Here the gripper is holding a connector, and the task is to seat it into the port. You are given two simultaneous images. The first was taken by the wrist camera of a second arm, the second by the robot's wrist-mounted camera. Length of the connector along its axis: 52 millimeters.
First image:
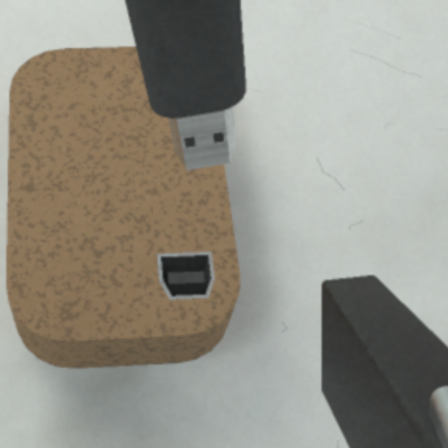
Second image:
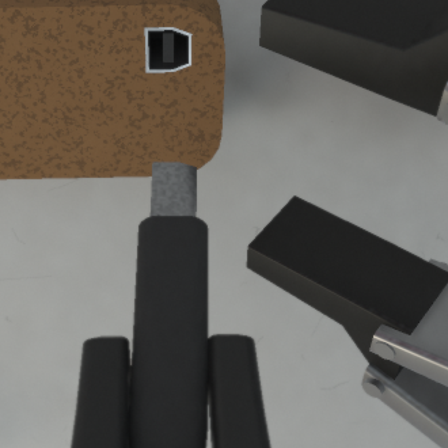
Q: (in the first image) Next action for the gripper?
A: Tilt the connector's tail end 11.7 degrees to the right, pivoting on its tip. Shift the connector 0.7 mm to the right and 0.8 mm away from the viewer. Then slide it straight in.
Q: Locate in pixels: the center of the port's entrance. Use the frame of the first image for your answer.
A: (186, 275)
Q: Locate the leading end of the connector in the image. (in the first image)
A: (205, 145)
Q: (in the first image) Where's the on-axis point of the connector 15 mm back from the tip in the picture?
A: (192, 62)
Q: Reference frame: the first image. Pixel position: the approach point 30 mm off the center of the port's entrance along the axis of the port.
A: (205, 178)
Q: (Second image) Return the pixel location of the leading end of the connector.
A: (174, 176)
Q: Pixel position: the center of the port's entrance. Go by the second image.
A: (168, 50)
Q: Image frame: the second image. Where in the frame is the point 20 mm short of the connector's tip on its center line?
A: (172, 277)
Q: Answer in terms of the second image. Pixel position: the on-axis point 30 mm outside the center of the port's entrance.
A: (170, 142)
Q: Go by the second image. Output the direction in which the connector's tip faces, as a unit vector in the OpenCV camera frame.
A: [0.03, -0.87, 0.50]
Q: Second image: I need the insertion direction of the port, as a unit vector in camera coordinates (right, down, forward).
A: [-0.01, -0.75, 0.66]
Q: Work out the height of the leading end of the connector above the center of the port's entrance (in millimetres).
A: 38.2 mm
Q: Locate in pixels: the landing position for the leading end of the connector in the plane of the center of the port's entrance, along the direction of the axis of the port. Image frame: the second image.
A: (171, 54)
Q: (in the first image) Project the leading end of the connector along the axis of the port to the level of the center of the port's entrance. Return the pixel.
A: (181, 278)
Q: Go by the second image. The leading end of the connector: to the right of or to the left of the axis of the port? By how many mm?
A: right, 0.5 mm
